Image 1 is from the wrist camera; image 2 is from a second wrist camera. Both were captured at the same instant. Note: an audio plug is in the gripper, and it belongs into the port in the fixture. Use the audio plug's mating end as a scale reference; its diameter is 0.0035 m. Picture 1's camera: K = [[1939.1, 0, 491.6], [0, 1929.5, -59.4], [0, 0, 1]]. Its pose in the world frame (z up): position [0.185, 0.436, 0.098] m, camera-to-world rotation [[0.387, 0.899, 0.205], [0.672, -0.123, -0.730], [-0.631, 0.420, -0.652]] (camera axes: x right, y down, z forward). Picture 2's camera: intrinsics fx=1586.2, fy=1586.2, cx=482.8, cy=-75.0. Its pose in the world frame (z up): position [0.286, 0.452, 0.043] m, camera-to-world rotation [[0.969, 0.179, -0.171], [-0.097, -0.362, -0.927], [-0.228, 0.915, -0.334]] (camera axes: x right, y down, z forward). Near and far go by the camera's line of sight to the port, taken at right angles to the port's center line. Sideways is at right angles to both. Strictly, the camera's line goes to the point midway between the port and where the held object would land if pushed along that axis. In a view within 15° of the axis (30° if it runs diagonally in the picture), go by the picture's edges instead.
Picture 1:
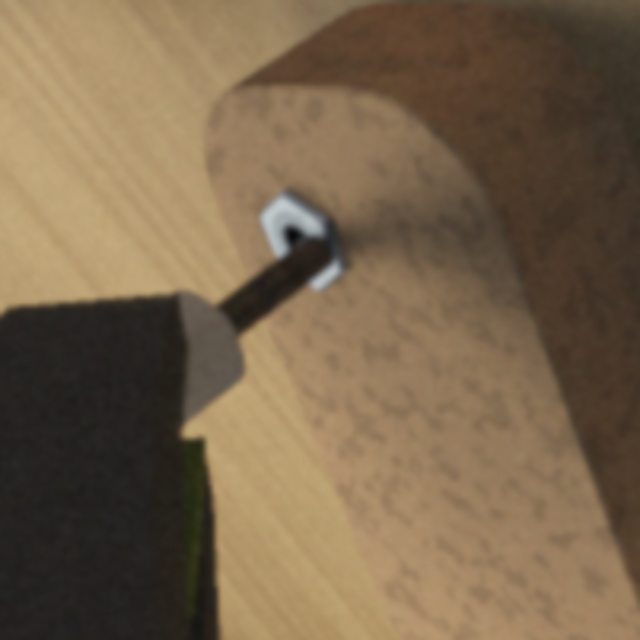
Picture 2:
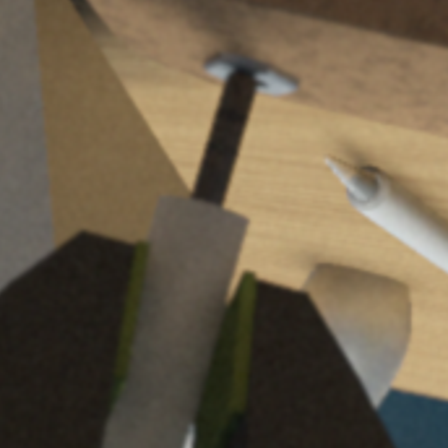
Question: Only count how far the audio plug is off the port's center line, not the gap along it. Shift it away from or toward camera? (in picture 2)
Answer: Away
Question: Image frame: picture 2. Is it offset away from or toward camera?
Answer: Toward
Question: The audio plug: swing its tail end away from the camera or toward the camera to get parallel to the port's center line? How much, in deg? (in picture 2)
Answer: 0°
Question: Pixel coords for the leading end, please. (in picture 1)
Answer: [324, 248]
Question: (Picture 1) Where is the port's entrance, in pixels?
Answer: [299, 243]
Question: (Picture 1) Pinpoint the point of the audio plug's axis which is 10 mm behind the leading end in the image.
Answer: [241, 310]
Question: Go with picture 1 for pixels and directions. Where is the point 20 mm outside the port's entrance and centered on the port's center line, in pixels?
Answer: [128, 372]
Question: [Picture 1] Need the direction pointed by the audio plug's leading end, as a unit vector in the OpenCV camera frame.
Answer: [0.63, -0.42, 0.65]
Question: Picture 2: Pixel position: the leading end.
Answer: [244, 73]
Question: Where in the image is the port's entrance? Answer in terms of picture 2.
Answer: [249, 80]
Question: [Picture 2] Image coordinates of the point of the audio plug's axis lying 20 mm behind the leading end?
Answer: [187, 268]
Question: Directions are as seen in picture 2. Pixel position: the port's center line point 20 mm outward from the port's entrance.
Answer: [193, 272]
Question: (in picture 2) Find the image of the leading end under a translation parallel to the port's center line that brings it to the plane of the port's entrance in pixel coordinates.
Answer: [244, 72]
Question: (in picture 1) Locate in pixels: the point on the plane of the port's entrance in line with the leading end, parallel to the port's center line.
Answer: [325, 247]
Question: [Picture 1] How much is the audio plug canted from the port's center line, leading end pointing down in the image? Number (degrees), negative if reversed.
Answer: 0
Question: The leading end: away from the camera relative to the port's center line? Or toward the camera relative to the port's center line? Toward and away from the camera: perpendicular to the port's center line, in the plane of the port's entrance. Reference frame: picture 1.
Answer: toward
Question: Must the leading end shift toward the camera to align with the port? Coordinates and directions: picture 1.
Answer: no
